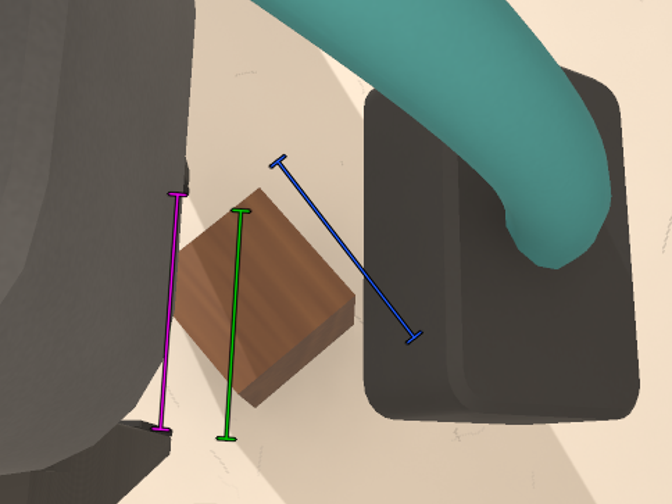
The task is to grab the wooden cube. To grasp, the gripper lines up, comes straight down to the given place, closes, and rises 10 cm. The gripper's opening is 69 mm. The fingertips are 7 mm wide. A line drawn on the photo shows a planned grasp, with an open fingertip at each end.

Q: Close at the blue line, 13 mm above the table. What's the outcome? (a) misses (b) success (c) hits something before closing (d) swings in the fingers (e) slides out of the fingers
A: a
